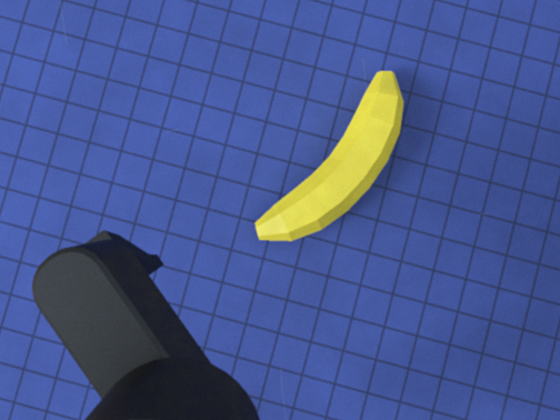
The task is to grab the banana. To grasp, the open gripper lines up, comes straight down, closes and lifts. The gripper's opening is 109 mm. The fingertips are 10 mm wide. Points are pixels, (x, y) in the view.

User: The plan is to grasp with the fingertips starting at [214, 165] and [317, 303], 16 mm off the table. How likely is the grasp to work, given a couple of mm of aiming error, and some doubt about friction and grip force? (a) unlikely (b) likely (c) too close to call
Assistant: a
